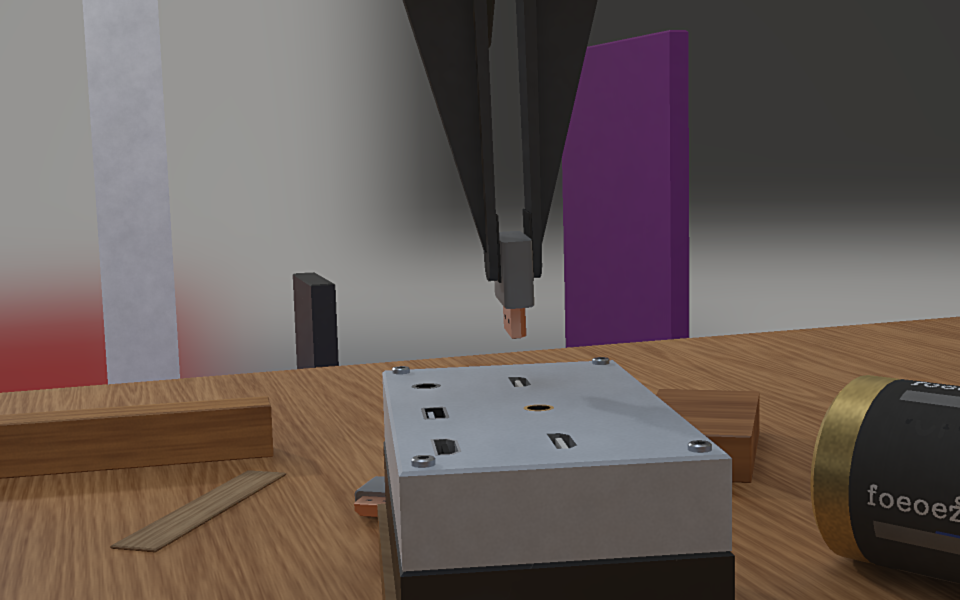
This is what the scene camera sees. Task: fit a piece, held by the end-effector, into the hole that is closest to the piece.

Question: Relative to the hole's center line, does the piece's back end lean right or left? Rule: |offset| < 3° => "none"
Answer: none

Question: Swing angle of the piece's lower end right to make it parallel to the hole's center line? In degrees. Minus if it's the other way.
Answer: -1

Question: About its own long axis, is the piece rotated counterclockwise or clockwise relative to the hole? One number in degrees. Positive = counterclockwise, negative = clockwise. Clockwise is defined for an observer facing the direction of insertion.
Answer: 1

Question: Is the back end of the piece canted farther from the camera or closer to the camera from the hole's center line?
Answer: Closer

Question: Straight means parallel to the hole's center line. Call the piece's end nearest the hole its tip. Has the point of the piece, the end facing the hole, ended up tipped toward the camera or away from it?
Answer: Away from it

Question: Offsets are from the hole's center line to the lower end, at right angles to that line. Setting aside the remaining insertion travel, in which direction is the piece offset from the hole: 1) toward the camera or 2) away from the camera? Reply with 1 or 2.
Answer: 1

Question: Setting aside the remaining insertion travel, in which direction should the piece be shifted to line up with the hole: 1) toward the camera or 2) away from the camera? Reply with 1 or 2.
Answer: 2

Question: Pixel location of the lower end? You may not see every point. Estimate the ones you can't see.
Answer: (515, 333)

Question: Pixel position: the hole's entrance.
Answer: (519, 381)

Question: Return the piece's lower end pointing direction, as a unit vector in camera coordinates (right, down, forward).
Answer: [0.05, 0.98, 0.19]

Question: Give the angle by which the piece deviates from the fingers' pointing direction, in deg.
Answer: 0°

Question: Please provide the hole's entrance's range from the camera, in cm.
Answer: 35.4 cm

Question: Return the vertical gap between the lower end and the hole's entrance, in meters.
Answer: 0.015 m

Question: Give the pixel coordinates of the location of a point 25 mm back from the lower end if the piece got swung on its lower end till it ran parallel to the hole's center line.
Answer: (513, 244)

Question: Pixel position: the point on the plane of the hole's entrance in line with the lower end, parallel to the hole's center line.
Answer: (516, 384)
